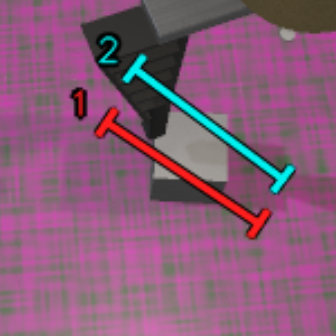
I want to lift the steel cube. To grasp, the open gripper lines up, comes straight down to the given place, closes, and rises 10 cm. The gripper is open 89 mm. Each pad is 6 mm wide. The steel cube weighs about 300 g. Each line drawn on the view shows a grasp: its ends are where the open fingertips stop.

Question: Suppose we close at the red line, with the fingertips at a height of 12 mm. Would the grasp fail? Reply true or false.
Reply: false
